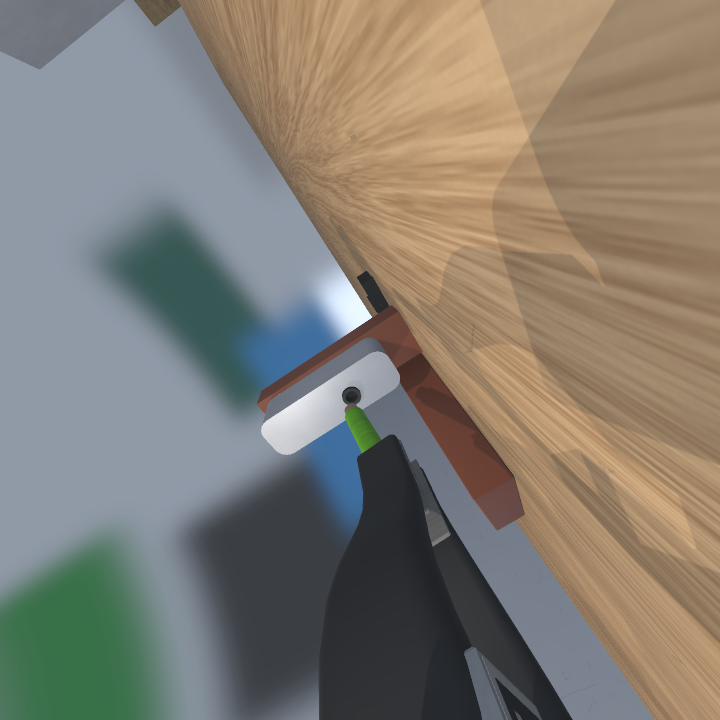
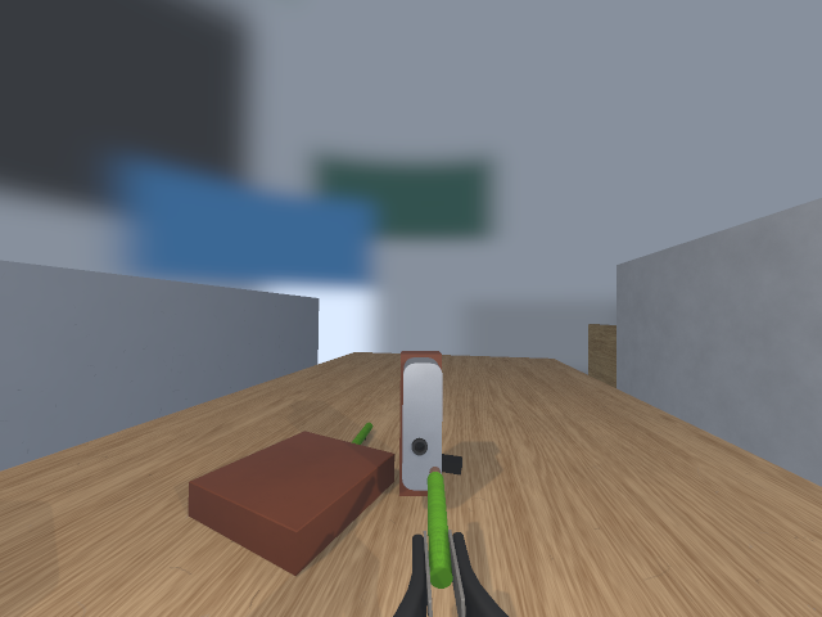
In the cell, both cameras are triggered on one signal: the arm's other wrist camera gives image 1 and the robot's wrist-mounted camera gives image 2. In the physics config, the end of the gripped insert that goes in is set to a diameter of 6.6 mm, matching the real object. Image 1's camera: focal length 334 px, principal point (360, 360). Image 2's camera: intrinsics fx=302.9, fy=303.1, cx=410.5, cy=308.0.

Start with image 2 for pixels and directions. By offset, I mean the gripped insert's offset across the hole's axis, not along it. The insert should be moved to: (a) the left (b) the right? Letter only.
a
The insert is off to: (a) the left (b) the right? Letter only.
b
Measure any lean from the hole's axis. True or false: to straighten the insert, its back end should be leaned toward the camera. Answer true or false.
true
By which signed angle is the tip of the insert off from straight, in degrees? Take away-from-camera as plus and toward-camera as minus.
-7°
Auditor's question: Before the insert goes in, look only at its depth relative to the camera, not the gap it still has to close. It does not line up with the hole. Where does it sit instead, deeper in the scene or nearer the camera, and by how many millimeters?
Deeper in the scene, 2 mm
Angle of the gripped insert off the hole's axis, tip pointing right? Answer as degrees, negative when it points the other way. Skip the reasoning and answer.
4
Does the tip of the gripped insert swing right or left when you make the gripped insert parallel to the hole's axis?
Left
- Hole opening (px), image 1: (351, 396)
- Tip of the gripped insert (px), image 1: (351, 409)
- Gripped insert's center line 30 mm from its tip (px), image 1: (369, 442)
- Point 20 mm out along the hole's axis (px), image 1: (355, 414)
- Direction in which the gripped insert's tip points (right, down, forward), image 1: [-0.26, -0.29, 0.92]
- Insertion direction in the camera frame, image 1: [-0.12, -0.33, 0.93]
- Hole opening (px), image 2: (419, 447)
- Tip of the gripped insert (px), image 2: (435, 471)
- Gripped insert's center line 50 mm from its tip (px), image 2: (439, 551)
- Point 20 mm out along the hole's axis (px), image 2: (420, 462)
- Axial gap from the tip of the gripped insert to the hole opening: 28 mm
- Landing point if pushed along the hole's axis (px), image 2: (431, 449)
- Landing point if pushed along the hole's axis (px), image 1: (346, 385)
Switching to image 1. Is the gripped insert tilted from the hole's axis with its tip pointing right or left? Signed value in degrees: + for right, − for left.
-8
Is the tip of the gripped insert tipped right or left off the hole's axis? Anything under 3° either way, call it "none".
Left
